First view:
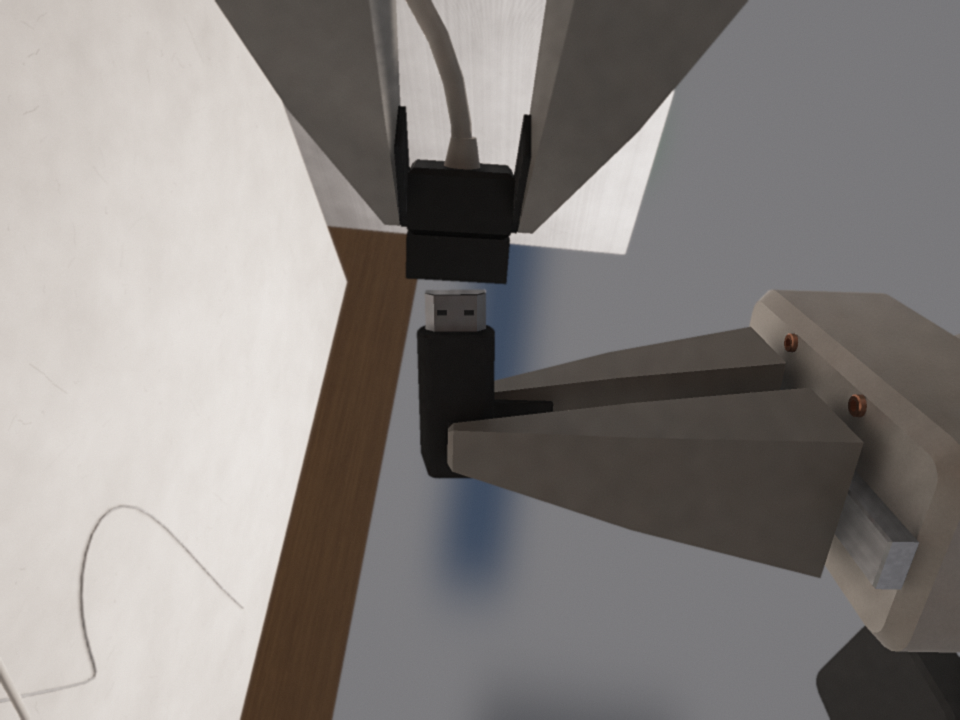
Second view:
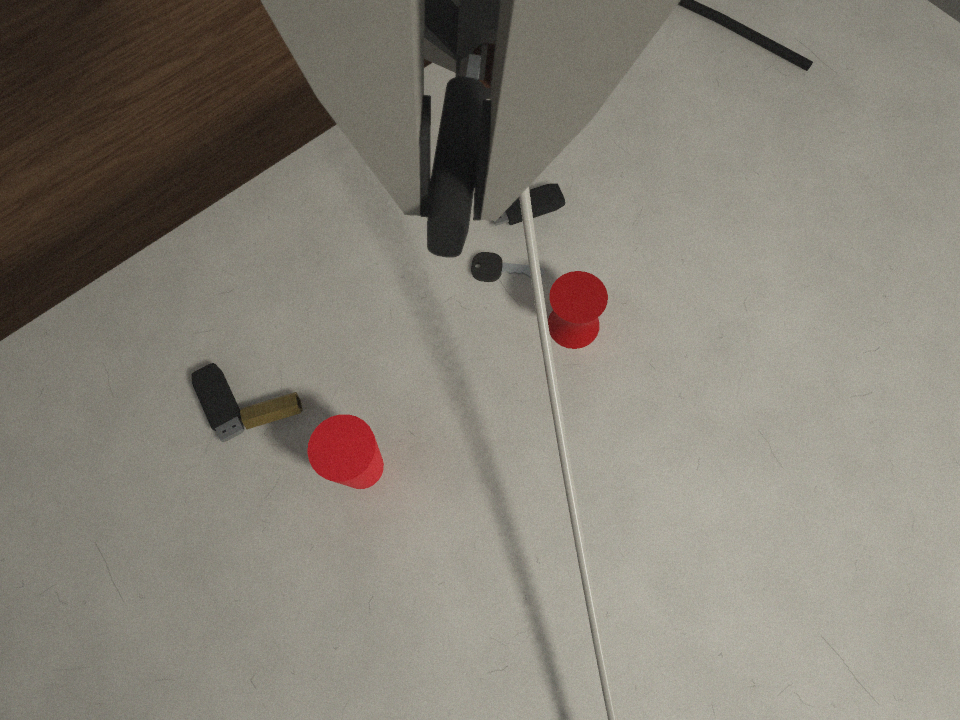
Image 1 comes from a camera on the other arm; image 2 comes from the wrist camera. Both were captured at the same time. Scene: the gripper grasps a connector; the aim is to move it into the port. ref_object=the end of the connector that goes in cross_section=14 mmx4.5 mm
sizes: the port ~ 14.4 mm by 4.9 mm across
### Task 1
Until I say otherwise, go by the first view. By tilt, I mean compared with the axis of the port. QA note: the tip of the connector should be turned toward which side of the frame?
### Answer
Right

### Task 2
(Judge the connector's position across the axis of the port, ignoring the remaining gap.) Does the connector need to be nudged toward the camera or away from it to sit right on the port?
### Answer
Away from it

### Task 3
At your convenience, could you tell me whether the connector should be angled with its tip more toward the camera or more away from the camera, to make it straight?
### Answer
Toward

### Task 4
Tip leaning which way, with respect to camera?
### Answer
Away from the camera.
